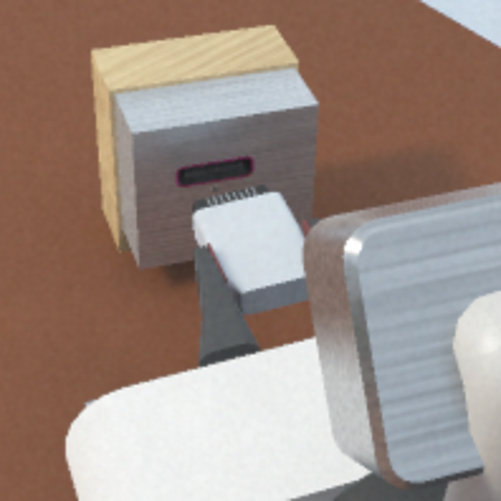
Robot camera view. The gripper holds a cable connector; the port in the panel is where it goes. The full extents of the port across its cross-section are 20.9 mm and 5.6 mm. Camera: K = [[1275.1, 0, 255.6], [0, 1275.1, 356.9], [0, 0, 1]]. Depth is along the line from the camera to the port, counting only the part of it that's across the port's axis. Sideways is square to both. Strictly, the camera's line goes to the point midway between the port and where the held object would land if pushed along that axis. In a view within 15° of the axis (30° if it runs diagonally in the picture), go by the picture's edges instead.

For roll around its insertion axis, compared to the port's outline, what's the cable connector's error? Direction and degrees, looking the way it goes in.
Counterclockwise 4°
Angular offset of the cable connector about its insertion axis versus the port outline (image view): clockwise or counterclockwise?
counterclockwise
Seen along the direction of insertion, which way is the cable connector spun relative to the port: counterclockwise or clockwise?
It's spun counterclockwise.
